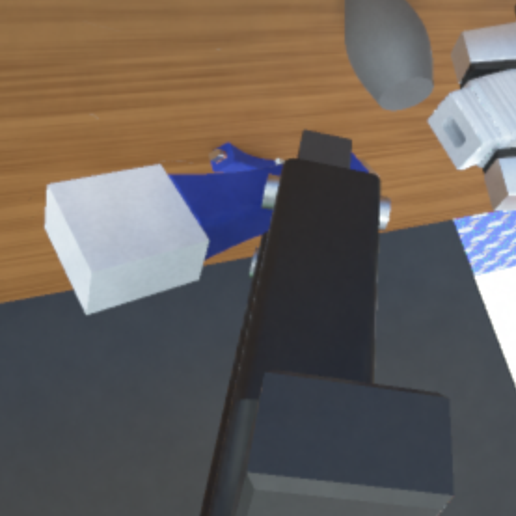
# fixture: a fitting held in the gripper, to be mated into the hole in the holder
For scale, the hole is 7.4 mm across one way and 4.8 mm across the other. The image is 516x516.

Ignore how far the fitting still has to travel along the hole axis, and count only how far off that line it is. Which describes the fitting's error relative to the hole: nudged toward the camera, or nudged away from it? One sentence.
It's nudged toward the camera.
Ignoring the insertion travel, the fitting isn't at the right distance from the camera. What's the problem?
It's too close to the camera.
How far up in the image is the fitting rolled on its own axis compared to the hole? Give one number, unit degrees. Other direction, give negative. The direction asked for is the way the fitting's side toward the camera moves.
17.3
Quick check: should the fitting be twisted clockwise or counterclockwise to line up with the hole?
clockwise
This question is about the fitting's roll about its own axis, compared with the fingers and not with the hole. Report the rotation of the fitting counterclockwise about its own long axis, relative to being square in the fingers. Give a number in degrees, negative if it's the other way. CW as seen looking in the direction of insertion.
0.0
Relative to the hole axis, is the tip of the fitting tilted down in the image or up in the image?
Down
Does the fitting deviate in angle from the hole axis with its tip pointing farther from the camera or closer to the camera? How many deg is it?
Farther, 5.2 deg
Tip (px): [368, 174]
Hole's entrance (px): [453, 132]
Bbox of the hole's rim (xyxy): [442, 115, 465, 148]
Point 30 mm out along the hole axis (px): [349, 166]
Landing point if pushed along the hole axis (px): [460, 142]
